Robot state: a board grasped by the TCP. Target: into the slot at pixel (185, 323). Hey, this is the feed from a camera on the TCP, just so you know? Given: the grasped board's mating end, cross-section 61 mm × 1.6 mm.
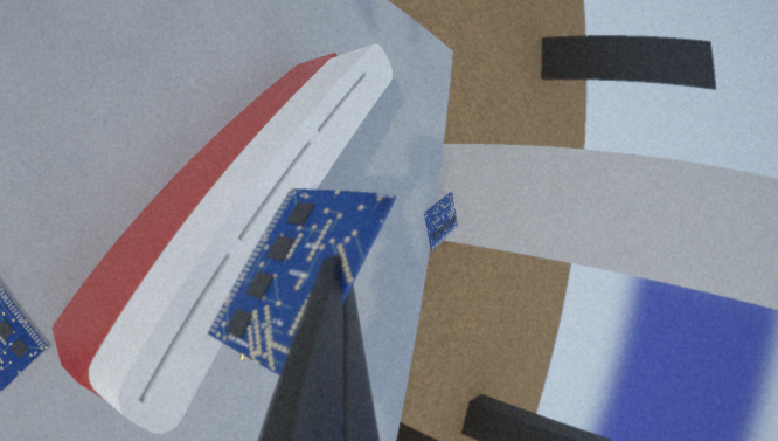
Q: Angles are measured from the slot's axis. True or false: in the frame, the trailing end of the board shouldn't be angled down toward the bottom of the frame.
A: True

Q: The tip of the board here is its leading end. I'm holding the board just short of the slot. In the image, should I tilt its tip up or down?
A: Down

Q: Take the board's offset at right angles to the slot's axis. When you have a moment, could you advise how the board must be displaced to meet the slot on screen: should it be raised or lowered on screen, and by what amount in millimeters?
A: Lowered, 24.6 mm

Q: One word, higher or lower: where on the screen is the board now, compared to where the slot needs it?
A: higher

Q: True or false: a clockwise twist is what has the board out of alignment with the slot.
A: False

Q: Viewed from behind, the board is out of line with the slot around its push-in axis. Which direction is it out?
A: Counterclockwise

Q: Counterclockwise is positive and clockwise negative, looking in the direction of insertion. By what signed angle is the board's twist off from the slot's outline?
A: +9°

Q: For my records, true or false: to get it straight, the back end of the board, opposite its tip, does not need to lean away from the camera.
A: False

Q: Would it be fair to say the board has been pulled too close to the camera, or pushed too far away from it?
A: pushed

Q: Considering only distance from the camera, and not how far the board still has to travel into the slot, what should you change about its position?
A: Move it closer to the camera

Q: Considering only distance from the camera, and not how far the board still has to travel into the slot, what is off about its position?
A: It is too far from the camera
